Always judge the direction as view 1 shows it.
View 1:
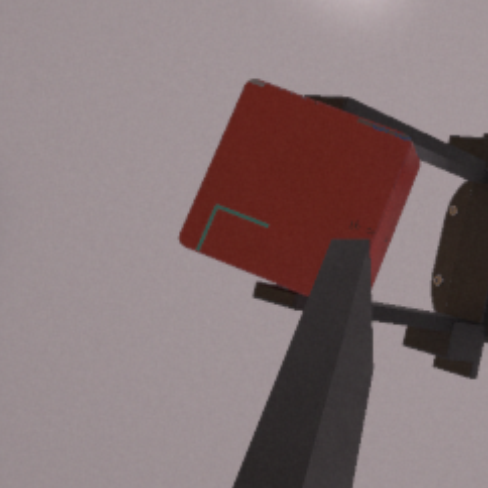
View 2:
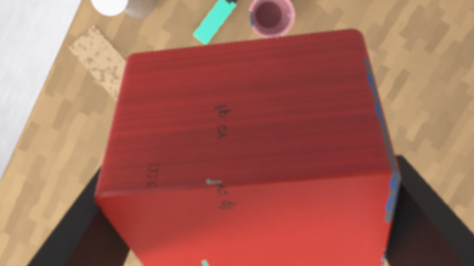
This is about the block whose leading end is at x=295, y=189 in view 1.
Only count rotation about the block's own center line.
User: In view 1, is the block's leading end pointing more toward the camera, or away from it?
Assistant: Toward
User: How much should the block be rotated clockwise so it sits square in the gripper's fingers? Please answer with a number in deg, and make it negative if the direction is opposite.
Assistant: -8
